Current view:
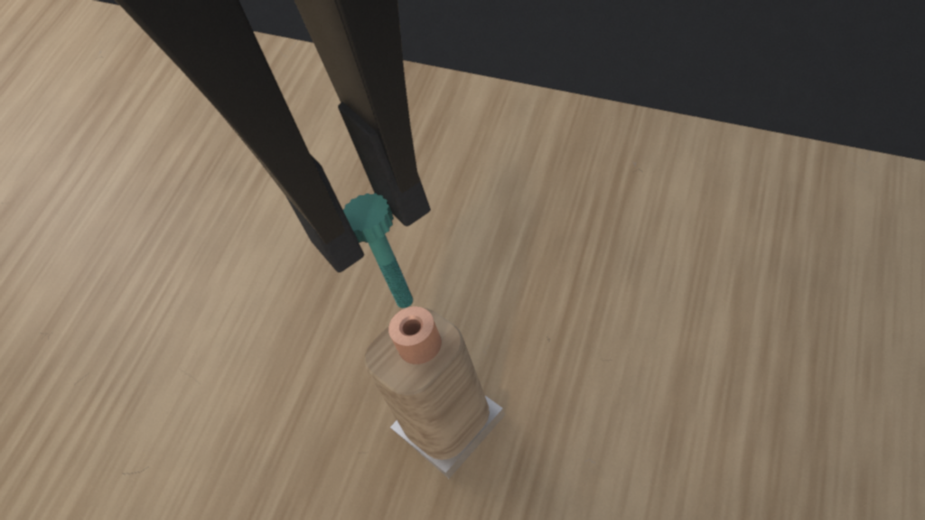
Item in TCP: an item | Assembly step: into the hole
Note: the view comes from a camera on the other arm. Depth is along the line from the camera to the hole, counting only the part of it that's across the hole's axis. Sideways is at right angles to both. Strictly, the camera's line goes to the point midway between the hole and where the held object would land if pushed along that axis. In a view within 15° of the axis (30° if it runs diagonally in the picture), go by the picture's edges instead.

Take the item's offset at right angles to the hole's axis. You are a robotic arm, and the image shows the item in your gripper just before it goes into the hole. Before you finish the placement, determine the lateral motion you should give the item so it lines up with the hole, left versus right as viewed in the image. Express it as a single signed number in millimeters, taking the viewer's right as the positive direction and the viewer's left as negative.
-2 mm
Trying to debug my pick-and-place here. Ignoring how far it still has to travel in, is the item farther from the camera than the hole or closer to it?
Farther
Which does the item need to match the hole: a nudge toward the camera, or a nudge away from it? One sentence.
It needs a nudge toward the camera.
